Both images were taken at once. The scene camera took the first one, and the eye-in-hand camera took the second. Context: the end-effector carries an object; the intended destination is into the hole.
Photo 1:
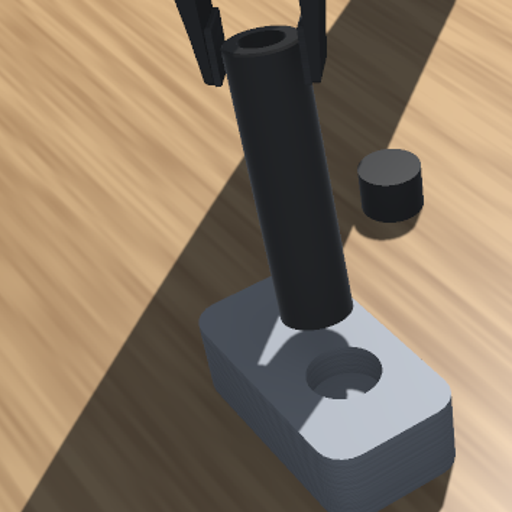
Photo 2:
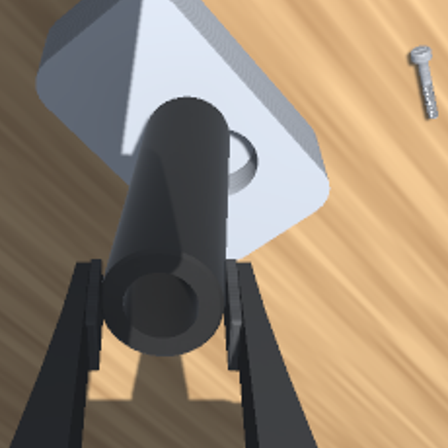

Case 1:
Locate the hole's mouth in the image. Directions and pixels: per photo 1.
(343, 372)
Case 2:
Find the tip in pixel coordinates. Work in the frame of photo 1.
(316, 311)
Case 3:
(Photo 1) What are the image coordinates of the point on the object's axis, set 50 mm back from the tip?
(284, 154)
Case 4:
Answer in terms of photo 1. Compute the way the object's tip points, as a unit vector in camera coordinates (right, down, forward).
[0.14, 0.81, 0.57]
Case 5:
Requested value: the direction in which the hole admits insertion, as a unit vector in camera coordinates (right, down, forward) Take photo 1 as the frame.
[0.08, 0.70, 0.71]
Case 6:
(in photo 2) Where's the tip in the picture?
(187, 137)
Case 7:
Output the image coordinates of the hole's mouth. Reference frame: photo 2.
(217, 163)
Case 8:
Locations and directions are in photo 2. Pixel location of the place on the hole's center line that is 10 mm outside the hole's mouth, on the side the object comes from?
(219, 183)
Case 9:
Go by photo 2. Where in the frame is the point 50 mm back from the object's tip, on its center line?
(173, 223)
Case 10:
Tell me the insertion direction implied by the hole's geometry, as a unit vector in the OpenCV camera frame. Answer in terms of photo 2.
[0.00, -0.56, 0.83]
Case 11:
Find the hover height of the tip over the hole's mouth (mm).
11 mm
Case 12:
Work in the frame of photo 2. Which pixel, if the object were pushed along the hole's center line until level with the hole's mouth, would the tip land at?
(186, 116)
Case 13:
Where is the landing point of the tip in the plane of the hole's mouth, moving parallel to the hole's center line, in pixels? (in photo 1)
(321, 338)
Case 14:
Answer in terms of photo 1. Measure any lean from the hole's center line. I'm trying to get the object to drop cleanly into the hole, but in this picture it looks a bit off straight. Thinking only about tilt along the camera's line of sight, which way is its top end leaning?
Away from the camera
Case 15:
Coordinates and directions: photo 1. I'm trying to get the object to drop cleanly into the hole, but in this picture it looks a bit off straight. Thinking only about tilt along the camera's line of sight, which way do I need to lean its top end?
Toward the camera
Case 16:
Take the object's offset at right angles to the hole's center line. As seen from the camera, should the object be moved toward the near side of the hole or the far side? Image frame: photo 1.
near
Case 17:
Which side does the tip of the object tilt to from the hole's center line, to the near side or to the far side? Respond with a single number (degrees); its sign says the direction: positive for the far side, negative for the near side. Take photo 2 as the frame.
10
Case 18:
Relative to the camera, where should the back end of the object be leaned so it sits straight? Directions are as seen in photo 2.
Away from the camera
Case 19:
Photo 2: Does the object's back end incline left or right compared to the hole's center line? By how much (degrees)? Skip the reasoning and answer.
left, 4 deg
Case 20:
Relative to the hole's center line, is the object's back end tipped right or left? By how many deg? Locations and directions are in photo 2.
left, 4 deg
